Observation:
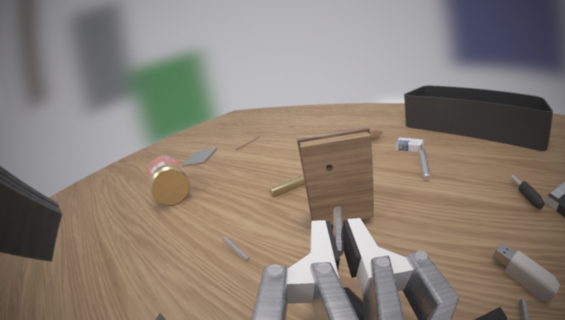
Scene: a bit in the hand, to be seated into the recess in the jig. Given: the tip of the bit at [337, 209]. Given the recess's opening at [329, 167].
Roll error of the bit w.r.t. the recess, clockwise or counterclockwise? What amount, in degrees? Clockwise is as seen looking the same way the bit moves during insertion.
Can't tell exactly from this view: somewhere between 36.0° clockwise and 1.0° counterclockwise. A closer look or another angle would help.
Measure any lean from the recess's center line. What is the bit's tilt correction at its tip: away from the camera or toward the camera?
The tip needs 5.5° toward the camera.
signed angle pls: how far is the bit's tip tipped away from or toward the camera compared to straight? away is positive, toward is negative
+5.5°
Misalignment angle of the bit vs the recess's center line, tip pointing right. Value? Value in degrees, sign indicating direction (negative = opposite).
+6.3
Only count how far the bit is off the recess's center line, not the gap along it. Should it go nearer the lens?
Yes
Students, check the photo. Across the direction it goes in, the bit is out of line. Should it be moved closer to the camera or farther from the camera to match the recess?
Closer
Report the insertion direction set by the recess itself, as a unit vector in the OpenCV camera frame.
[0.05, -0.38, 0.92]
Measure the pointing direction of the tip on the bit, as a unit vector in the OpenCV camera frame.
[0.19, -0.32, 0.93]
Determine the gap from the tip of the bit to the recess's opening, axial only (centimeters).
2.96 cm
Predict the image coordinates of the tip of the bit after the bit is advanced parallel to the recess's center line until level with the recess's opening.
[330, 181]
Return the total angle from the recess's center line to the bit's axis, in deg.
8.4°
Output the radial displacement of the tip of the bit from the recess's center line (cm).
0.95 cm
